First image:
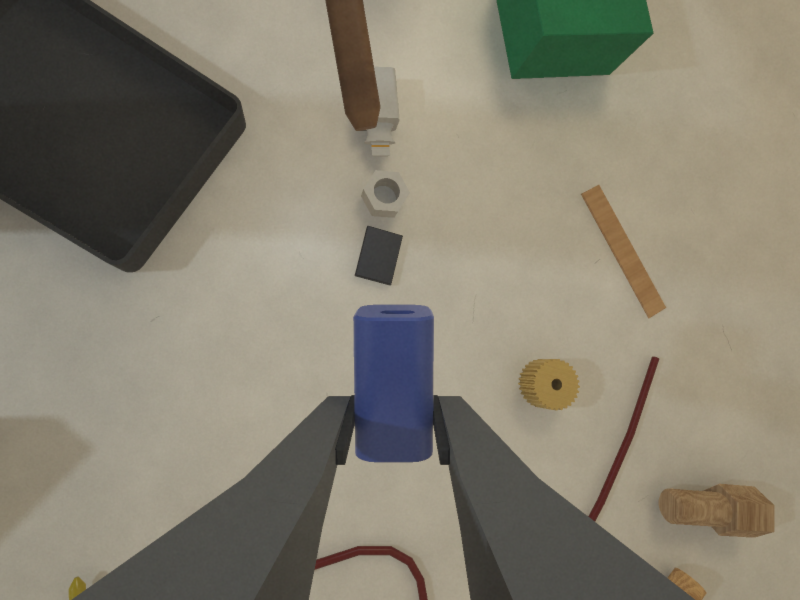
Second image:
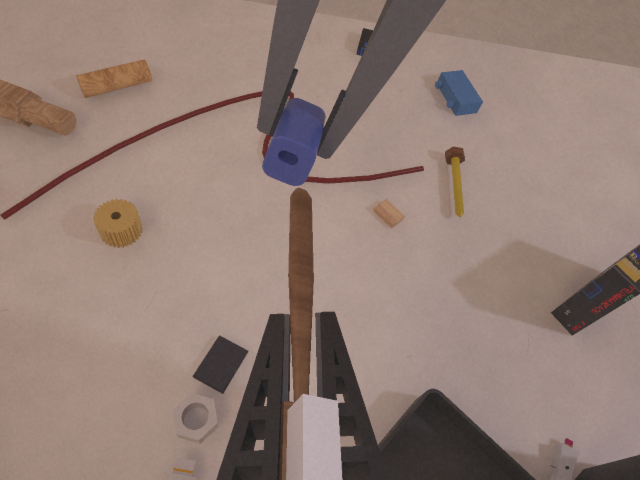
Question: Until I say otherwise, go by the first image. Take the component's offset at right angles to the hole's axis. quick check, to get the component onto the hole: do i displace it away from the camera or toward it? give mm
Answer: away from the camera, 18.7 mm
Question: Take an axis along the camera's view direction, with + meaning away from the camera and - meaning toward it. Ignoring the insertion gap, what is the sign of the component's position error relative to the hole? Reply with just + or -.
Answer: -
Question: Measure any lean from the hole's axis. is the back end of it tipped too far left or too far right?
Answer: left
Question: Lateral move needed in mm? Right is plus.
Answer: 7.8 mm
